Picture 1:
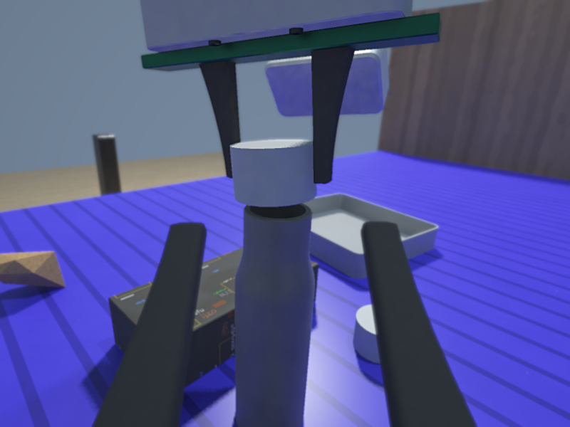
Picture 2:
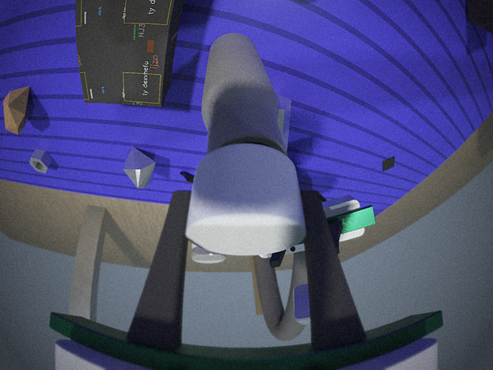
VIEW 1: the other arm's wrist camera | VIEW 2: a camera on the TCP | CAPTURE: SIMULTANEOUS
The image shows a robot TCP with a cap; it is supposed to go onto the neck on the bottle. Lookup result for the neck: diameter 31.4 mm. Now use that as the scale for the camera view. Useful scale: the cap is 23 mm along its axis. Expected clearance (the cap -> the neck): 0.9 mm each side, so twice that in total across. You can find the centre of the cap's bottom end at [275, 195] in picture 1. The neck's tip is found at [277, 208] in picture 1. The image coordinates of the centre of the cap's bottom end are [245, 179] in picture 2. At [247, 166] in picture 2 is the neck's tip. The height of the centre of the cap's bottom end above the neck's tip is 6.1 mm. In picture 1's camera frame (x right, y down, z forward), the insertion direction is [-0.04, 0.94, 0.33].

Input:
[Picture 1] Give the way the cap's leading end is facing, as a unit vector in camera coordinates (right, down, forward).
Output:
[0.04, 0.95, 0.30]
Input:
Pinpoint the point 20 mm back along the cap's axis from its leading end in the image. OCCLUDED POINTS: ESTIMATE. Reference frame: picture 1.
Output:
[273, 150]
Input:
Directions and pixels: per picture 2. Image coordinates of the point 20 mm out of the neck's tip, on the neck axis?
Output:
[253, 213]
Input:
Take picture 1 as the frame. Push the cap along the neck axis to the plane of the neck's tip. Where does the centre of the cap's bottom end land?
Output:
[275, 208]
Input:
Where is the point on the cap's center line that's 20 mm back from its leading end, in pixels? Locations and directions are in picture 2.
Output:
[245, 231]
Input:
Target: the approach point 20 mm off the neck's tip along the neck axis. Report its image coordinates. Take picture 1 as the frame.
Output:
[279, 165]
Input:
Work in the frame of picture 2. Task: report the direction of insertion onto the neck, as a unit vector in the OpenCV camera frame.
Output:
[-0.09, -0.82, 0.57]
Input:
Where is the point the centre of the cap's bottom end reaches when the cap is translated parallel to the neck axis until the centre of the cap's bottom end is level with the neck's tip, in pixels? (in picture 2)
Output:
[244, 166]
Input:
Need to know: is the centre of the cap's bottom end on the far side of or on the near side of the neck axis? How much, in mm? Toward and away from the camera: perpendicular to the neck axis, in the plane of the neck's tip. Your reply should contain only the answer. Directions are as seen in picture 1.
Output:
0 mm
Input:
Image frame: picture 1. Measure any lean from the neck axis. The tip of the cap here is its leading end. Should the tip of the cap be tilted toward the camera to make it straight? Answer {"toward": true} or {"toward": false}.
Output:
{"toward": false}
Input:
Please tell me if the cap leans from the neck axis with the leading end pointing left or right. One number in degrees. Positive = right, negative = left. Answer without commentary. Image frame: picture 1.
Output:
5
